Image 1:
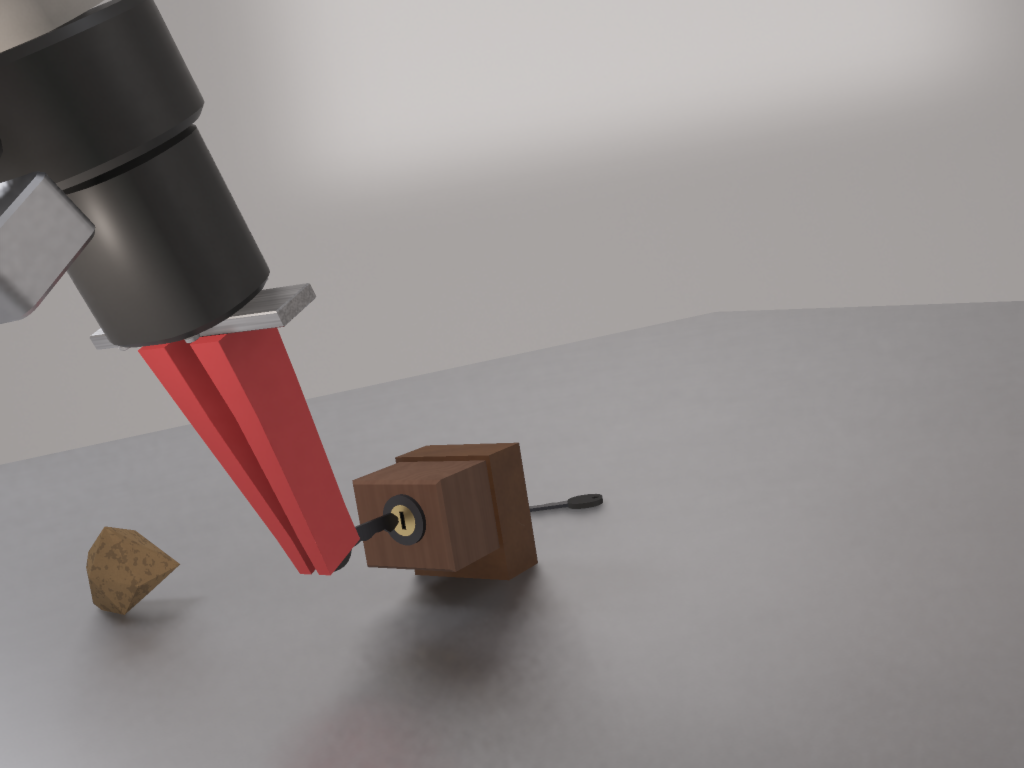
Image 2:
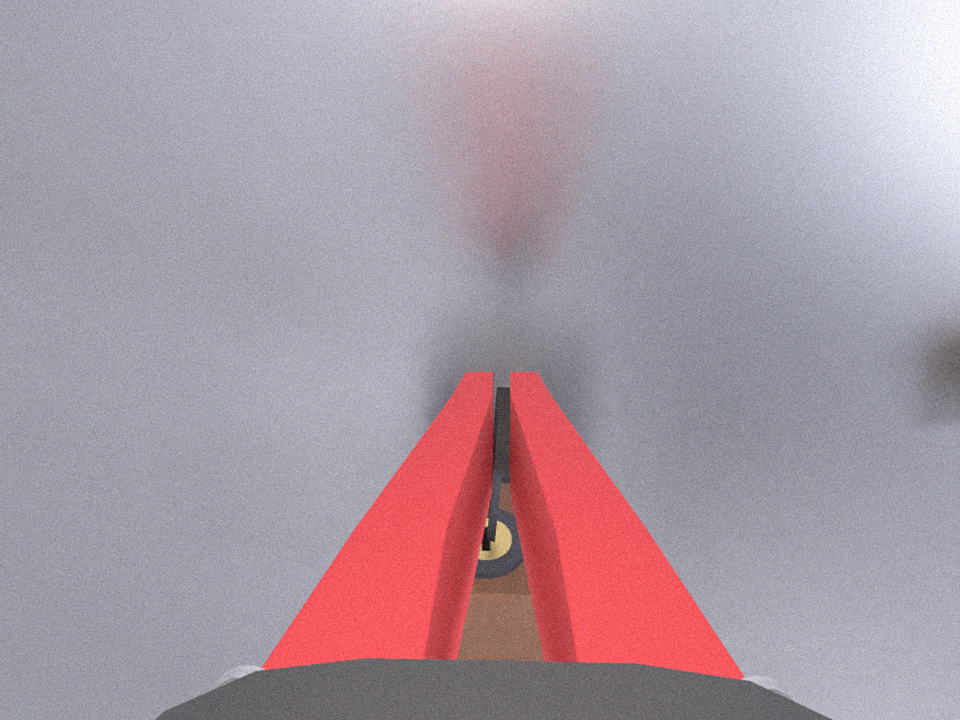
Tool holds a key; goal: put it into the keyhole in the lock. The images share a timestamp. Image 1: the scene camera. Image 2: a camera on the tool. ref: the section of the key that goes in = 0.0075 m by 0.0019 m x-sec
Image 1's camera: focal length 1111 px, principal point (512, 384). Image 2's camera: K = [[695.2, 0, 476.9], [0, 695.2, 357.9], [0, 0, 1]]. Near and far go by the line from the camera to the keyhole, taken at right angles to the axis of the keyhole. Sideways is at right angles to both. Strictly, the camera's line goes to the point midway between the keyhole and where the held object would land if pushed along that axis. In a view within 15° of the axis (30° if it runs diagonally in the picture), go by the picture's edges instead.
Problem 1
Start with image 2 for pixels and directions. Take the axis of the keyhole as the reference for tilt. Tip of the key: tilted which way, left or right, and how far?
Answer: 2° to the left
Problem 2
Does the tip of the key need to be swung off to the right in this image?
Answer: Yes.
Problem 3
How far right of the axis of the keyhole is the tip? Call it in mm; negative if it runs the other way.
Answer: 1.2
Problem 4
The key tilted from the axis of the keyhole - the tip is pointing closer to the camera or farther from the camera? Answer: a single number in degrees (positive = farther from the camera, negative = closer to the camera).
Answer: 1
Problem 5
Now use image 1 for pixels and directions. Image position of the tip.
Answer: (396, 519)
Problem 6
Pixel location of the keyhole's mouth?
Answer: (402, 520)
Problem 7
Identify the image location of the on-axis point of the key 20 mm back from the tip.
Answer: (363, 533)
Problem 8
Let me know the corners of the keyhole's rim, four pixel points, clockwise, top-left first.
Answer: (399, 511), (403, 511), (406, 529), (402, 529)
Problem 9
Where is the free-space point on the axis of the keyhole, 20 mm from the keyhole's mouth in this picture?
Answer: (371, 534)
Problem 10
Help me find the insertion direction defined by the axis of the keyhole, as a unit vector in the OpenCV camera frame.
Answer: [0.56, -0.19, 0.81]
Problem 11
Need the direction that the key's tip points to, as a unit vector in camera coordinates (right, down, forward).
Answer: [0.59, -0.18, 0.79]
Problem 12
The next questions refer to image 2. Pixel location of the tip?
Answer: (490, 536)
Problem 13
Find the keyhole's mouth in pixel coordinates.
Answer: (486, 538)
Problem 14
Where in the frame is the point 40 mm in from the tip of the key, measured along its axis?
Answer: (501, 426)
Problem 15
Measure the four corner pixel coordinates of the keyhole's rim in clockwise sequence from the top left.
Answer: (482, 526), (490, 526), (490, 551), (481, 551)
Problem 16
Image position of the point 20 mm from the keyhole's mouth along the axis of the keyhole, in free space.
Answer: (487, 487)
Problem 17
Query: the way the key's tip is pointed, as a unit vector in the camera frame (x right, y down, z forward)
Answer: [-0.05, 0.78, 0.63]
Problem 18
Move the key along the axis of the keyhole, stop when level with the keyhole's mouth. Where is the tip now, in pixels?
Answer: (490, 541)
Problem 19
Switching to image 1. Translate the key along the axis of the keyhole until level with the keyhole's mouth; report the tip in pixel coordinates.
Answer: (400, 518)
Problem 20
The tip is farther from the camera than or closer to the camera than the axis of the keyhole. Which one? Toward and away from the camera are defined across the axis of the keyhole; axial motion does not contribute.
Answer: farther
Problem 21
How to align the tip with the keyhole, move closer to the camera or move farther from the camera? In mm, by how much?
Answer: closer, 0.8 mm
